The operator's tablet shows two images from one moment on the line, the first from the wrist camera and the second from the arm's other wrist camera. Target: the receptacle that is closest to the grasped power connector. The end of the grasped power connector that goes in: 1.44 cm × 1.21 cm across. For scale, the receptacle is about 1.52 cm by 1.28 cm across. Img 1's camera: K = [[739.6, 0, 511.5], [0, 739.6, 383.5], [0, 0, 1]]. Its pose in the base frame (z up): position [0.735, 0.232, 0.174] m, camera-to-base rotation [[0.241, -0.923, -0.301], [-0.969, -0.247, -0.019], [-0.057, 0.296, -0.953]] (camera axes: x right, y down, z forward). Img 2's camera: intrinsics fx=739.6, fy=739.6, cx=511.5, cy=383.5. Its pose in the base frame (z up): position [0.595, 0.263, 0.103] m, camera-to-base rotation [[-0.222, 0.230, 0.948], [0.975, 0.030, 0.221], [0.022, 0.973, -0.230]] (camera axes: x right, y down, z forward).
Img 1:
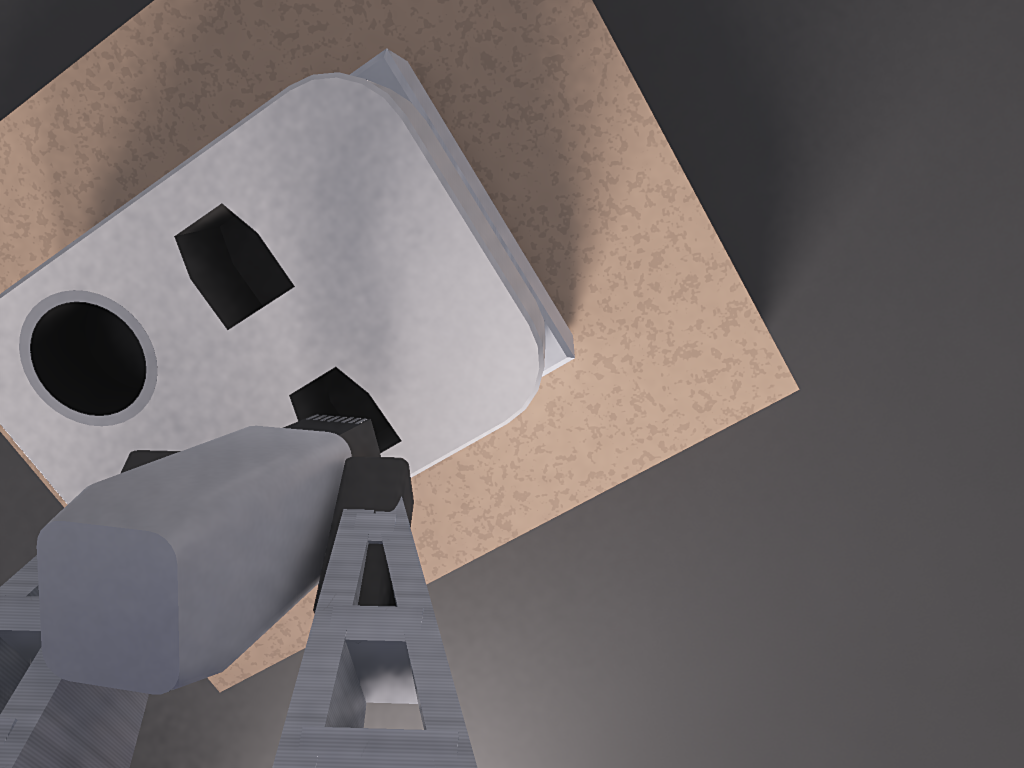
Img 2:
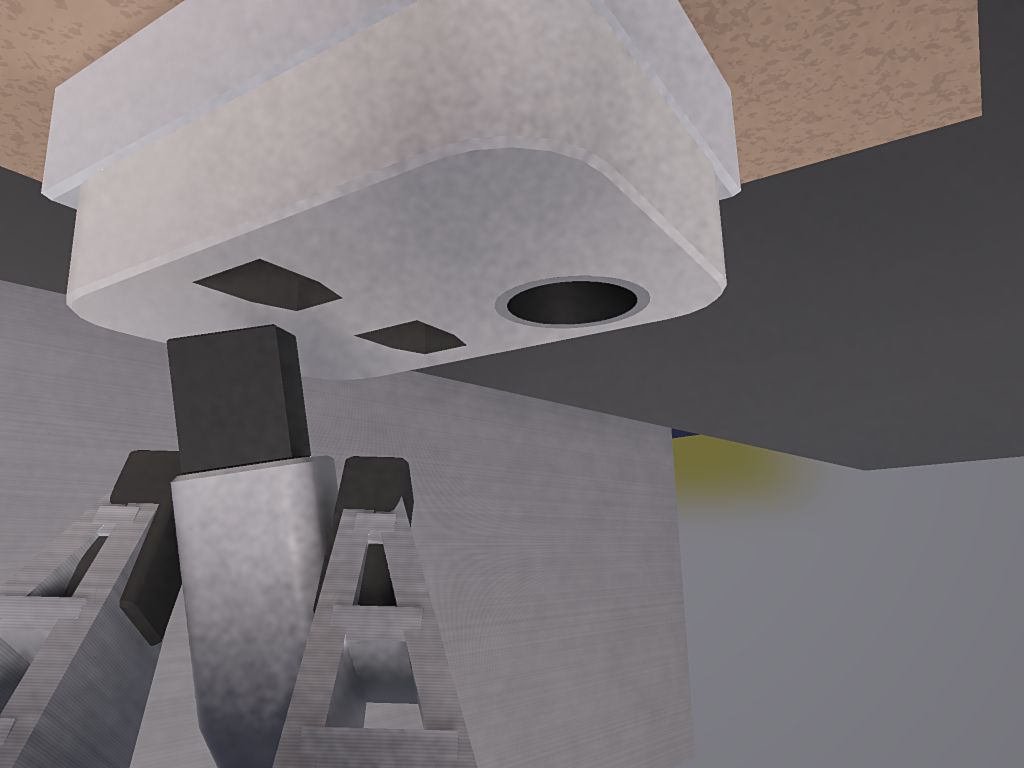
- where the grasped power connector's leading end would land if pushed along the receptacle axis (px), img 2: [246, 278]
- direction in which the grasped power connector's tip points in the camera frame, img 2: [-0.15, -0.99, 0.07]
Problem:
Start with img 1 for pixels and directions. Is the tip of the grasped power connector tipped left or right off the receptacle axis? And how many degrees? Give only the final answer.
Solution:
7 degrees right
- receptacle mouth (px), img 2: [275, 288]
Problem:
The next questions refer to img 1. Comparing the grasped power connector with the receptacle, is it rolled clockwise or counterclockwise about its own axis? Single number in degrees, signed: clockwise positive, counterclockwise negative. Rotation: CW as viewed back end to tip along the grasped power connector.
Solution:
+33
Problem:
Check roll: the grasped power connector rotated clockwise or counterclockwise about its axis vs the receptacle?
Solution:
clockwise
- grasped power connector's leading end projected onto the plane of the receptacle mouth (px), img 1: [356, 444]
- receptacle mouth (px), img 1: [340, 421]
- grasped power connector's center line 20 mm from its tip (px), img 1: [275, 505]
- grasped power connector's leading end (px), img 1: [342, 465]
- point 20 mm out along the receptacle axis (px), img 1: [297, 474]
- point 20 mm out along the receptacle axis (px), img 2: [266, 443]
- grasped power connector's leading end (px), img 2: [242, 339]
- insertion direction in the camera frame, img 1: [0.06, -0.30, 0.95]
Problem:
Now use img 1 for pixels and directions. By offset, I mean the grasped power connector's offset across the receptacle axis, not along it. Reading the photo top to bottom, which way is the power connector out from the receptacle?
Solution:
Toward the bottom
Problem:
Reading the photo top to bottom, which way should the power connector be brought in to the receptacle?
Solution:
Toward the top
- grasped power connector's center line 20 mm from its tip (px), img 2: [262, 504]
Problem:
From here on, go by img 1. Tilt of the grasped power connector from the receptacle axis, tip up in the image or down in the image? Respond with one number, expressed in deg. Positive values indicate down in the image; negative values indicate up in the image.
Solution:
+9
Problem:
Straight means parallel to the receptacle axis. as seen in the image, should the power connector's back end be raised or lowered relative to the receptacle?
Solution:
it should be lowered.
